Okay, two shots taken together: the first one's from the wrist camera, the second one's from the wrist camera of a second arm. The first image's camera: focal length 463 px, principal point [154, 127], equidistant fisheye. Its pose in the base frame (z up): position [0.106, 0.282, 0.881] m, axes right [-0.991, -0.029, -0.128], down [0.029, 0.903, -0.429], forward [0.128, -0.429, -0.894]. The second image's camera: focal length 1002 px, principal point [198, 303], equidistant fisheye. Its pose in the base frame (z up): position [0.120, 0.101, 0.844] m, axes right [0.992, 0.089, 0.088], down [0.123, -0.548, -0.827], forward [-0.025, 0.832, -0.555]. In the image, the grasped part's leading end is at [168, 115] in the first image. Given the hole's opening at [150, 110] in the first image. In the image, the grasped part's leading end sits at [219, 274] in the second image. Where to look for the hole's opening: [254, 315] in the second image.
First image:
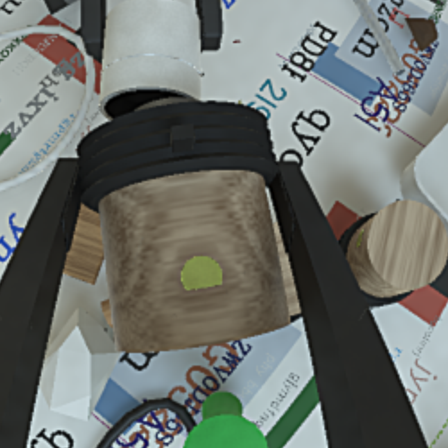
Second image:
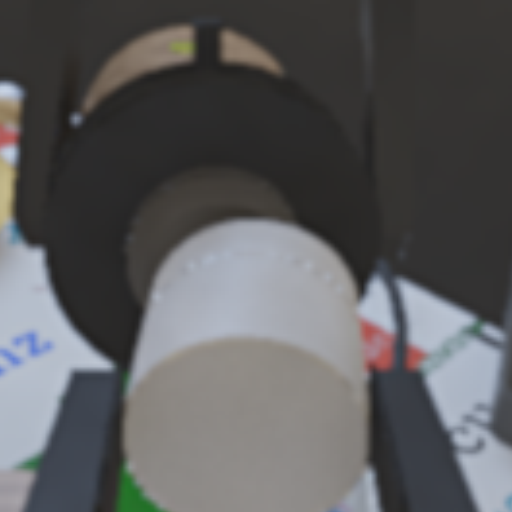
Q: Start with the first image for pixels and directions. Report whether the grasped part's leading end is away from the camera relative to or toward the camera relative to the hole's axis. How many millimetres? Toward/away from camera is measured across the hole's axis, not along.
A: Toward, 5 mm
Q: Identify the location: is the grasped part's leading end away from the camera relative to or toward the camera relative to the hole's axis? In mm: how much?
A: Toward, 5 mm
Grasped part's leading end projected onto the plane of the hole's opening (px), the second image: [217, 286]
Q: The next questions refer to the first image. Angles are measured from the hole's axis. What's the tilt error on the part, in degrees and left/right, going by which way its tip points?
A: 9° left
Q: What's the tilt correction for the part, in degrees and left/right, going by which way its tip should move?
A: 9° right
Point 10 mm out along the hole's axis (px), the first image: [149, 142]
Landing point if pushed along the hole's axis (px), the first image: [168, 103]
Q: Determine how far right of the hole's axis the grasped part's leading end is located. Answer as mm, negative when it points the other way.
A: +5
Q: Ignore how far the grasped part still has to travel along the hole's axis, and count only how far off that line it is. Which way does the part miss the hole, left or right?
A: right
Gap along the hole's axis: 3 mm
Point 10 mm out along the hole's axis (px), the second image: [256, 281]
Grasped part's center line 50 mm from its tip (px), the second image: [194, 150]
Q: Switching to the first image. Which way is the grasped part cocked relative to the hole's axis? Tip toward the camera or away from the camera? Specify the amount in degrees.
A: 0°
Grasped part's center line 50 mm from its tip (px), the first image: [197, 299]
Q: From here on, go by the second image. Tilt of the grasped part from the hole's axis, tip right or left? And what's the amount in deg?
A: Right, 9°
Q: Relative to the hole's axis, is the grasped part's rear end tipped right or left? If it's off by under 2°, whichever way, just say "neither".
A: Left
